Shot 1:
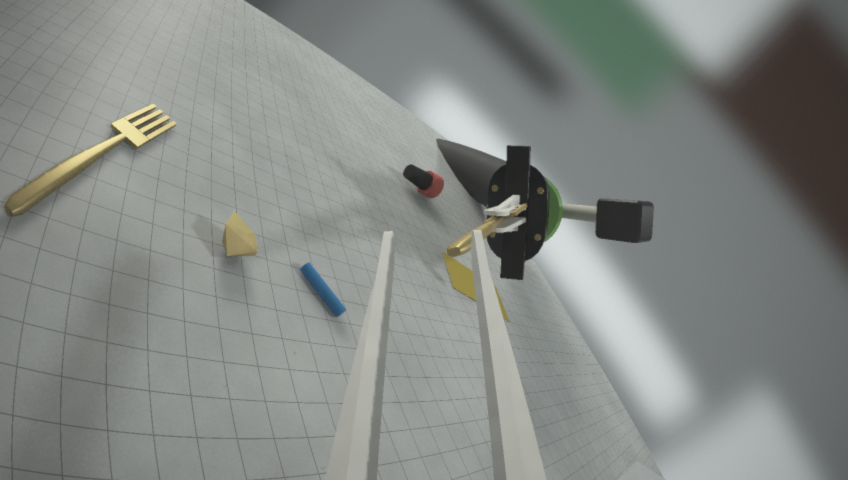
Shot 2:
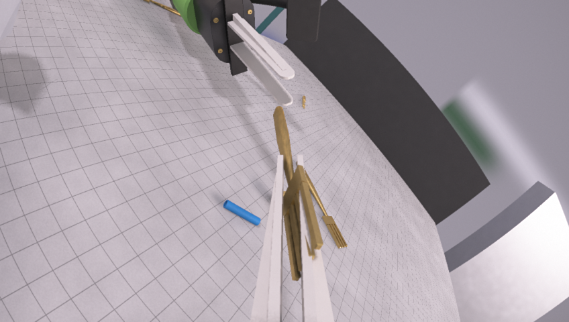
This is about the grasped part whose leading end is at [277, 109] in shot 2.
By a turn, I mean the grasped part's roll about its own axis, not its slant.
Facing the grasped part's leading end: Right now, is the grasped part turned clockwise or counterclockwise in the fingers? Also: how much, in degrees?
counterclockwise, 21.1 degrees

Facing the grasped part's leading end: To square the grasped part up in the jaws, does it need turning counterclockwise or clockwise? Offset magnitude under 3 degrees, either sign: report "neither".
clockwise

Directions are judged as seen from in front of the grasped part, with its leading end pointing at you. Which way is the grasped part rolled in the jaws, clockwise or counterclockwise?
counterclockwise

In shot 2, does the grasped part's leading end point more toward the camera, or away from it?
away

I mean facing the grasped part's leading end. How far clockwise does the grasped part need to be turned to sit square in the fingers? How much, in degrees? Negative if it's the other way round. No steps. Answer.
+21.1
